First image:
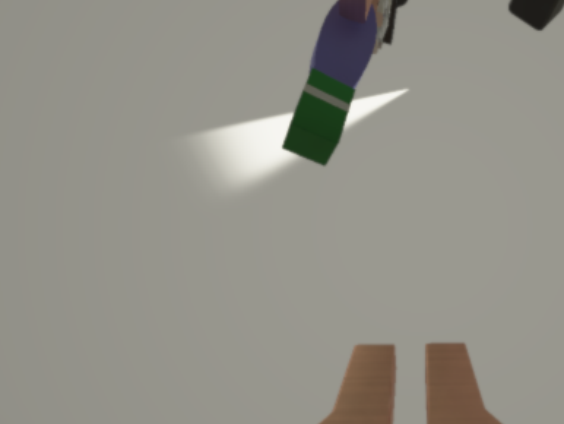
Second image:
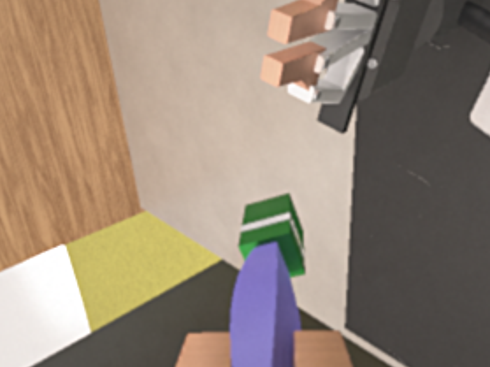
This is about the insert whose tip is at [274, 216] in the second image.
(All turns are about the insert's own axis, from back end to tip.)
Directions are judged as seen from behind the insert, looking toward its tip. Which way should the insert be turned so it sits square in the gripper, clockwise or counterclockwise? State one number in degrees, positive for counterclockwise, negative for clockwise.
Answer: -18
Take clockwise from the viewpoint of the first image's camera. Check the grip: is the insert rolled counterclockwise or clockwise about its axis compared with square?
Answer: clockwise
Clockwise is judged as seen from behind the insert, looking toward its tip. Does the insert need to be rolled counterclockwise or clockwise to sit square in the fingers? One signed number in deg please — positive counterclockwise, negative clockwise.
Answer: -18
